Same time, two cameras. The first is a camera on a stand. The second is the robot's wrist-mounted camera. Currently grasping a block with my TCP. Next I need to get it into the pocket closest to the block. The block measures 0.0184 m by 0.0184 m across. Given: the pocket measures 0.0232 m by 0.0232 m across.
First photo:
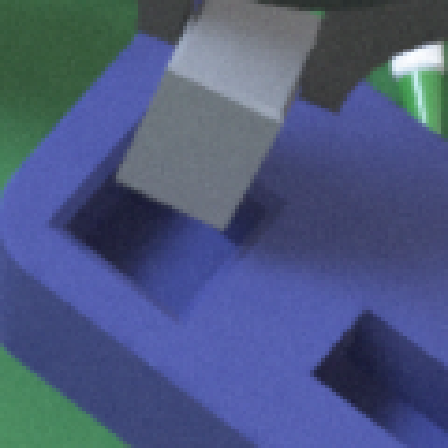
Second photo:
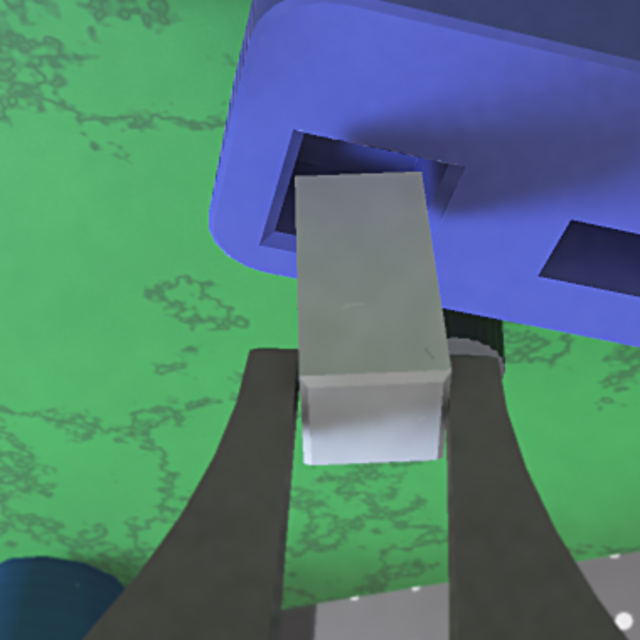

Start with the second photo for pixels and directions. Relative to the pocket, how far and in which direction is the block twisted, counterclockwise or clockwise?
It's twisted 15° counterclockwise.
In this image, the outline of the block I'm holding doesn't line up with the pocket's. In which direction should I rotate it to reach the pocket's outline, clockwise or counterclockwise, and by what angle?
Clockwise, 15°.
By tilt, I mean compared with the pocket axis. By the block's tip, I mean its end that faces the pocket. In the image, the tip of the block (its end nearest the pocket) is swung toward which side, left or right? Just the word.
left
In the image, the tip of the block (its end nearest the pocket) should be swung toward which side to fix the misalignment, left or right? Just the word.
right
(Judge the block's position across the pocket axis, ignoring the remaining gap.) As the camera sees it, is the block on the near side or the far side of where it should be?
the near side
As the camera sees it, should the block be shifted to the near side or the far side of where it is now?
the far side
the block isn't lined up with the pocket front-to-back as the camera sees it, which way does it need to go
back, away from the camera
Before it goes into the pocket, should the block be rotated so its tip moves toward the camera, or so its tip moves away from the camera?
It should be rotated so its tip moves toward the camera.
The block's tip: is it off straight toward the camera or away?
Away, by 3°.
